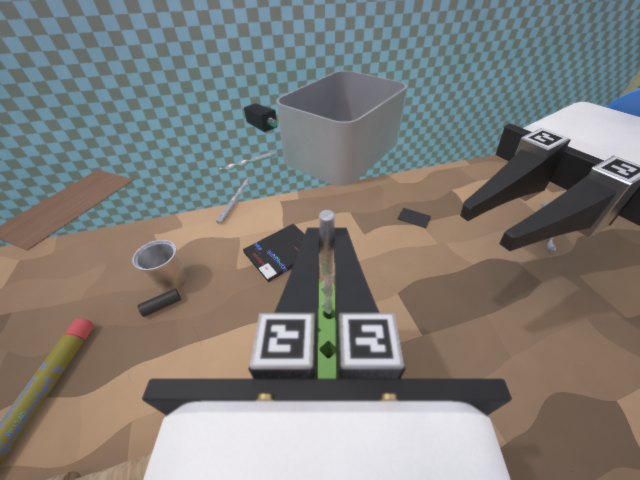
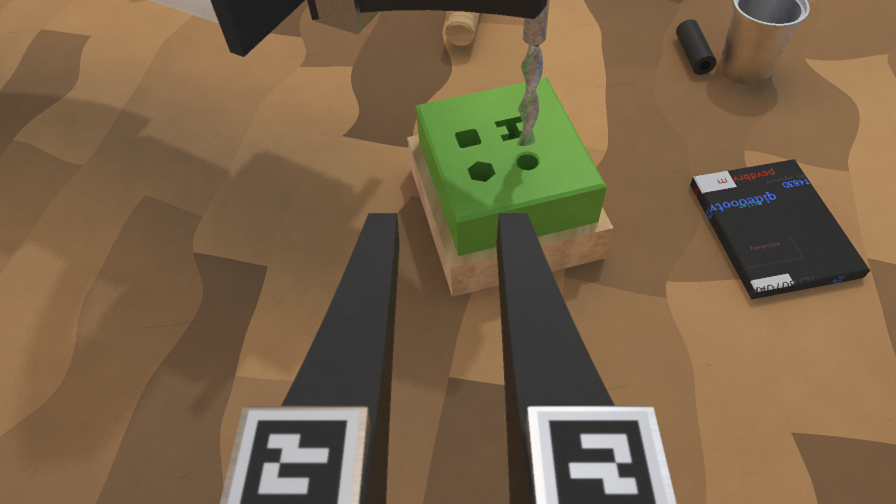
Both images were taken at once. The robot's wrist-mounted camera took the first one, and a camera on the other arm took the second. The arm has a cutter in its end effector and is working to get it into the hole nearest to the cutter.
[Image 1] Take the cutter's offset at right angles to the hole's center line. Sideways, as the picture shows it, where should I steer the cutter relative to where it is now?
Further right
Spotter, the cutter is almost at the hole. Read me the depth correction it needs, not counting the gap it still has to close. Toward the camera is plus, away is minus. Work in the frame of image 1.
-1.8 mm
